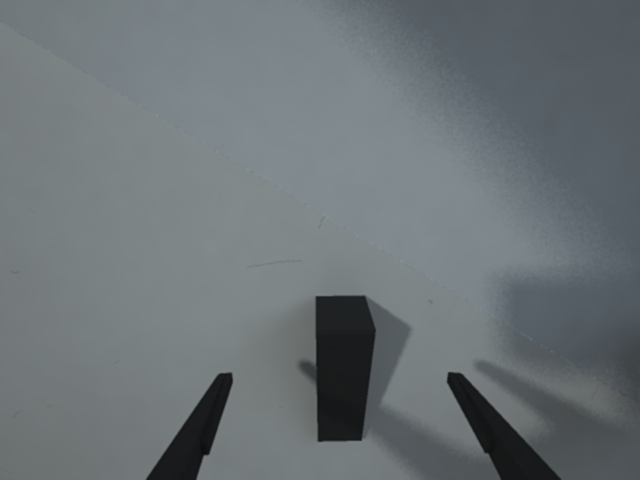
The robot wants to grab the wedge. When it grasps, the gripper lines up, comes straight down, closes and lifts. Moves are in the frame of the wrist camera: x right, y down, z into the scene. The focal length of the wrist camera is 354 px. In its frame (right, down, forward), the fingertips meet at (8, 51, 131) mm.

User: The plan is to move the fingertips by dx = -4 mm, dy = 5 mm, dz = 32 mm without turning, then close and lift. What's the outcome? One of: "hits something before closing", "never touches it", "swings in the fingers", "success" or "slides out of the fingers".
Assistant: success

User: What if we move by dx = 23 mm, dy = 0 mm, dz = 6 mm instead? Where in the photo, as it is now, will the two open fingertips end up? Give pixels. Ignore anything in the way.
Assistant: (295, 371) and (499, 370)

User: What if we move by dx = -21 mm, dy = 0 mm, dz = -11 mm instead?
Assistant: (164, 389) and (397, 388)

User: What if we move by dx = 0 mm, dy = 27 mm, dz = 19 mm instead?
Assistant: (244, 422) and (430, 422)
